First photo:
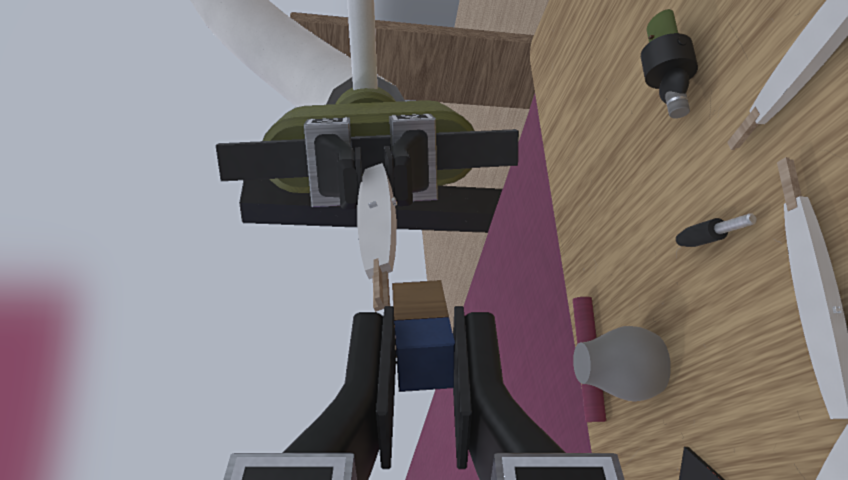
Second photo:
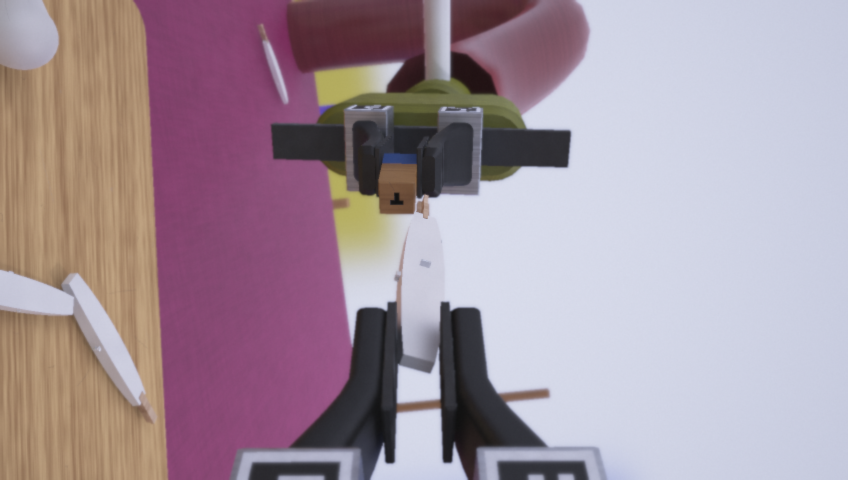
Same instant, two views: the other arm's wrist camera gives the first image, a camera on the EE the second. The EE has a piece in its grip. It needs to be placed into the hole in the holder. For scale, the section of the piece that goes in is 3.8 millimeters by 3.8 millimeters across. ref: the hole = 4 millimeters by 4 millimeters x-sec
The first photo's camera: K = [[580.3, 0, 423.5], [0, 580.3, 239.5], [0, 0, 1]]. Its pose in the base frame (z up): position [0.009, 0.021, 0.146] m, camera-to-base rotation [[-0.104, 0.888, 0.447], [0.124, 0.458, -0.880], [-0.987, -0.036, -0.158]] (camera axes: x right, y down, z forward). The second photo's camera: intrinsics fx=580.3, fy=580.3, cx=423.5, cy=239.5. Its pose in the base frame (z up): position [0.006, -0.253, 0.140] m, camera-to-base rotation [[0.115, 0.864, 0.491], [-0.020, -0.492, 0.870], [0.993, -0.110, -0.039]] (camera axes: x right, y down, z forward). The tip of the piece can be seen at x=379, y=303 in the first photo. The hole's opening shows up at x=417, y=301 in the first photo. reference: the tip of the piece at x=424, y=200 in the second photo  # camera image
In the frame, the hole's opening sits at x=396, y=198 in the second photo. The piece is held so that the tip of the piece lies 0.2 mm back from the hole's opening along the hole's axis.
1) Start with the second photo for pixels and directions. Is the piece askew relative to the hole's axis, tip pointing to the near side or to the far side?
far side
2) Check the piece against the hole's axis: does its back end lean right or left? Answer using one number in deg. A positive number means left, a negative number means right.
0
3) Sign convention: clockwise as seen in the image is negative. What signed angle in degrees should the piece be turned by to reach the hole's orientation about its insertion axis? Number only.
18
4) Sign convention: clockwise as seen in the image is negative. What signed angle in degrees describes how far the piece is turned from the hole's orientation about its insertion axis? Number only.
-18
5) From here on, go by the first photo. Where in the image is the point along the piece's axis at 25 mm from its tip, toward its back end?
x=377, y=248
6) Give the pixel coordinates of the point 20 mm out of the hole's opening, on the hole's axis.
x=411, y=259
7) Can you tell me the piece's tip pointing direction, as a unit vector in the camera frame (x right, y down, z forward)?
[0.09, 0.50, -0.86]
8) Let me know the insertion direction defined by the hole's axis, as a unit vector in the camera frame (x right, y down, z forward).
[0.09, 0.46, -0.89]
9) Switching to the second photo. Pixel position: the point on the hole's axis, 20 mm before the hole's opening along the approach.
x=392, y=230
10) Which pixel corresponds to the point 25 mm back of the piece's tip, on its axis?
x=422, y=236
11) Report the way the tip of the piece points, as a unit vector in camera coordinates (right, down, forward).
[0.02, -0.45, 0.89]
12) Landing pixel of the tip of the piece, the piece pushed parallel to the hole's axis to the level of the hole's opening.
x=424, y=199
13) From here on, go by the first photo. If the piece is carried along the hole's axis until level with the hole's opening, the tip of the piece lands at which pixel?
x=379, y=304
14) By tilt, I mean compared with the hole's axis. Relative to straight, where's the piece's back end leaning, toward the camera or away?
It's leaning toward the camera.
